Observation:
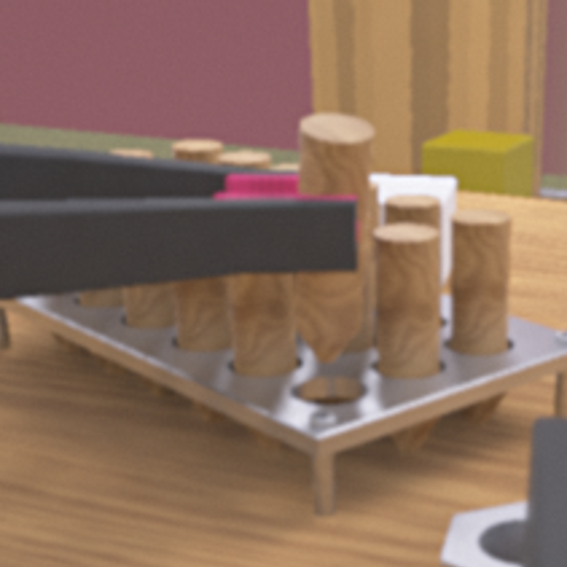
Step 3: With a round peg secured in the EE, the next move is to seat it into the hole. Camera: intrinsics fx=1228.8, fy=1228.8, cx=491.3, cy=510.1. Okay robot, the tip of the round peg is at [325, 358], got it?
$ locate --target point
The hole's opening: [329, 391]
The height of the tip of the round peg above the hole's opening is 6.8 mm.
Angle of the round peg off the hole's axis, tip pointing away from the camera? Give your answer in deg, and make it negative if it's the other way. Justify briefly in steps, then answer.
If it were straight, the round peg would be seen about 70° from end-on
It's seen about 59° from end-on
Its tail end leans 70 - 59 = 11° toward the camera, so its tip points away from the camera
=> 11

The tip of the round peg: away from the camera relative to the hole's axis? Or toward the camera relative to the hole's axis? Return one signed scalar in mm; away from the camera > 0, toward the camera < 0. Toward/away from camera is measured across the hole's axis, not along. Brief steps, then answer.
Tip at [325, 358], hole at [329, 391]
Gap along the axis ≈ 6.8 mm
Pushed straight in, it lands at [326, 384]
Its miss has a component of 6.4 px away from the camera
Scale that way ≈ 1.49 px/mm
Offset = 6.4 / 1.49 = 4.3 mm
=> 4.3

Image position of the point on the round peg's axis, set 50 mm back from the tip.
[336, 158]

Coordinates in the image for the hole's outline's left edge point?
[289, 392]

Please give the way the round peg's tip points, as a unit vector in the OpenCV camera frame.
[-0.13, 0.79, 0.60]

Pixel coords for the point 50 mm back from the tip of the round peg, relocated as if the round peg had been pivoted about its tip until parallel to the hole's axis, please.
[315, 144]

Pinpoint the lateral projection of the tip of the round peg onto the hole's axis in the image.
[328, 364]
